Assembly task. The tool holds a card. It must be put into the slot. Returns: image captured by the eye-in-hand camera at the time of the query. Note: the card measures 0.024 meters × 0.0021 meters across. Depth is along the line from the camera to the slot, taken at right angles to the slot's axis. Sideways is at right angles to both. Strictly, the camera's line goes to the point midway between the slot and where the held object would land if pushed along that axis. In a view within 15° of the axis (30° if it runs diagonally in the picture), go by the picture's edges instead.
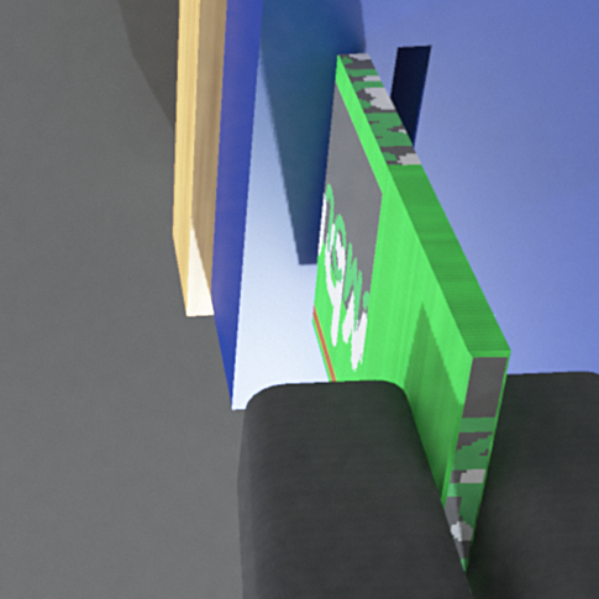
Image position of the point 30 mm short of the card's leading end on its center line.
[447, 498]

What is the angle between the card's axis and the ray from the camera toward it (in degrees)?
36 deg

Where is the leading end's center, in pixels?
[337, 194]

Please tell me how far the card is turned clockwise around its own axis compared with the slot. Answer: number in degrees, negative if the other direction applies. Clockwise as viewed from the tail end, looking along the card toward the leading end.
1

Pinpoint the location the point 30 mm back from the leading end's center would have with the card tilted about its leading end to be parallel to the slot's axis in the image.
[455, 536]

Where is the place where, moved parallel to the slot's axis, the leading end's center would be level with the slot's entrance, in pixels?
[333, 182]

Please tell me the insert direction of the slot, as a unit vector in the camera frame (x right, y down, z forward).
[-0.02, -0.60, 0.80]

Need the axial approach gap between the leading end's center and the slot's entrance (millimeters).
1.5 mm

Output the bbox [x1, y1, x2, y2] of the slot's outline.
[359, 45, 432, 295]

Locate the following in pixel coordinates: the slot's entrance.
[392, 179]

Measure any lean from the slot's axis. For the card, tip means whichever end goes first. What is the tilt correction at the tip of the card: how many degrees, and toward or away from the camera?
6° toward the camera

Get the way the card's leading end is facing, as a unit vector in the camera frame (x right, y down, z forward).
[0.01, -0.51, 0.86]
